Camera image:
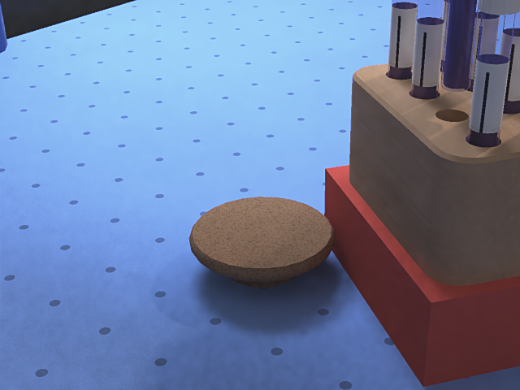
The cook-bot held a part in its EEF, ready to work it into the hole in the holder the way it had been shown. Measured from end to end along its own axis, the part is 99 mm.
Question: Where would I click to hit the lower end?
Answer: (455, 87)

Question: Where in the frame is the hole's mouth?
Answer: (451, 115)

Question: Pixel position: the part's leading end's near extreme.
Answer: (454, 91)

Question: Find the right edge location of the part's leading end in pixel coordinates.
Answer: (468, 88)

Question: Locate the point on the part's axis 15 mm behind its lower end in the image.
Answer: (459, 47)

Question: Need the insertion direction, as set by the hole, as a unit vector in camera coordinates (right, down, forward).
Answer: [0.02, 0.88, 0.48]

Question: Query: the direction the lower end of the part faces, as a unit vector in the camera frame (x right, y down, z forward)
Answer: [0.02, 0.88, 0.47]

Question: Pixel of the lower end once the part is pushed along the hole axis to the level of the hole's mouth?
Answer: (452, 114)

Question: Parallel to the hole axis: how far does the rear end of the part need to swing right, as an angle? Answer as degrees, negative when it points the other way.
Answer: 0.0

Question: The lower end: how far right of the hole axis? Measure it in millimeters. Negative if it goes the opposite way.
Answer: 0
